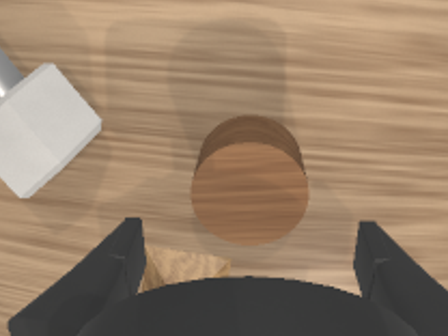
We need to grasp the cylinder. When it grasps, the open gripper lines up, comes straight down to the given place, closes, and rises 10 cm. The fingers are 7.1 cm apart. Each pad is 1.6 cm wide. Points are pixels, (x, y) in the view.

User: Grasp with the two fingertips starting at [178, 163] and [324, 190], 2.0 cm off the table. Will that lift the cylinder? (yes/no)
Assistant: yes
